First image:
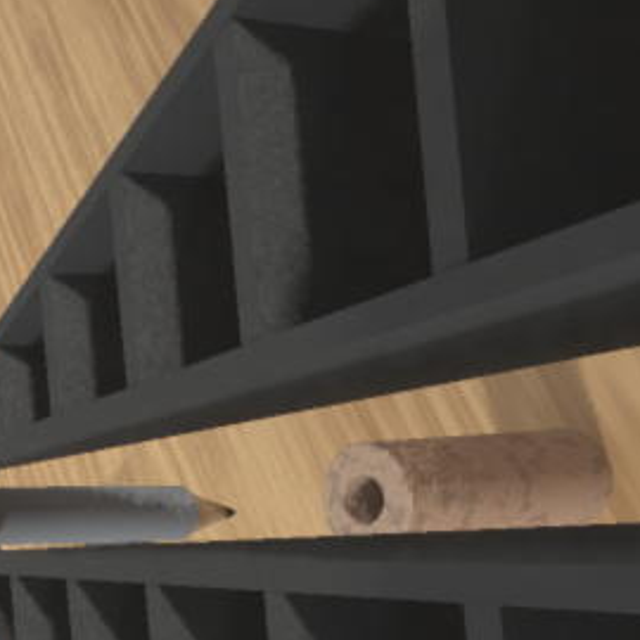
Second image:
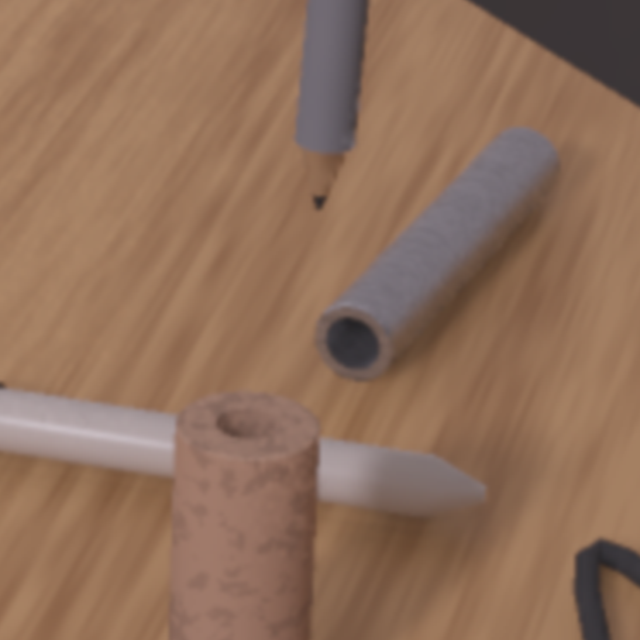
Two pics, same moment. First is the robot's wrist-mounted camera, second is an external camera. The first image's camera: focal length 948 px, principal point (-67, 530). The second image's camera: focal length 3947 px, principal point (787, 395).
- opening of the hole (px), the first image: (363, 499)
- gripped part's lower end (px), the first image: (234, 512)
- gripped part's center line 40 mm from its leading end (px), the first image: (28, 515)
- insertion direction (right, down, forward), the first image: [0.93, -0.09, 0.36]
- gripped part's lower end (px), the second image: (318, 209)
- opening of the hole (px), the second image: (248, 423)
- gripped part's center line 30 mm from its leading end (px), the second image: (336, 24)
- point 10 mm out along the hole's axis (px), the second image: (250, 367)
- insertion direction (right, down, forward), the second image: [-0.10, 0.88, 0.46]
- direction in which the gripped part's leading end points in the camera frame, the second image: [-0.14, 0.90, 0.41]
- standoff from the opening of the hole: 41.3 mm
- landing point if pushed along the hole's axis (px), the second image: (307, 447)
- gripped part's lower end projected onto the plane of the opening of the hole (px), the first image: (411, 495)
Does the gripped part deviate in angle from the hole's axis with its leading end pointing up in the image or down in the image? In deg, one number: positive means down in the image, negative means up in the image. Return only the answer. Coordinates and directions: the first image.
4
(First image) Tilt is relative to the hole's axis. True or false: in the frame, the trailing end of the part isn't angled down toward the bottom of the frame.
True
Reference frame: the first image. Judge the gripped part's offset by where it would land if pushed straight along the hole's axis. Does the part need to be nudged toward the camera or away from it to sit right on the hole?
Away from it
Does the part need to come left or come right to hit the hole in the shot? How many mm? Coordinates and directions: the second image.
Left, 9.4 mm
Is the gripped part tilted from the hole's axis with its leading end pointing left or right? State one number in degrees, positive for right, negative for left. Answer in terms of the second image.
-3
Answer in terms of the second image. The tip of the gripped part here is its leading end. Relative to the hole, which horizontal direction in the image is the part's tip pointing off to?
Left
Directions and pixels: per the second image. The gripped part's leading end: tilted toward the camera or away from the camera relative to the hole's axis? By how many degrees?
toward, 3°
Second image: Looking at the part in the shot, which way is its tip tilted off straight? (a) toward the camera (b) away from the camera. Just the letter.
a
